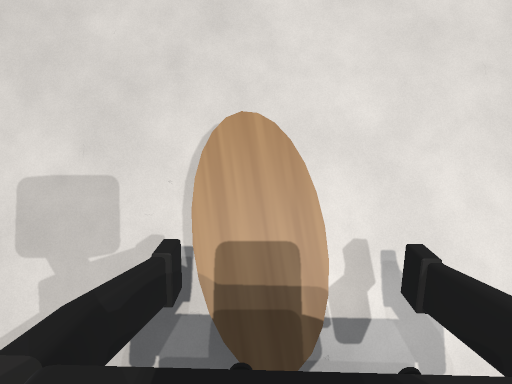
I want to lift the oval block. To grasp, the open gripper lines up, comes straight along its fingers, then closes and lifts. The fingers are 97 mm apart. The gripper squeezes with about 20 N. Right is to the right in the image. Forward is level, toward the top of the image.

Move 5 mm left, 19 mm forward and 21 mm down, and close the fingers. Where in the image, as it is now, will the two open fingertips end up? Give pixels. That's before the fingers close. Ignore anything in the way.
(182, 225) and (373, 229)

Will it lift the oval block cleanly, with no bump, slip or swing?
Yes

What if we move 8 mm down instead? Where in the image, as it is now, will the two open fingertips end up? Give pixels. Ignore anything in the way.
(185, 264) and (396, 268)
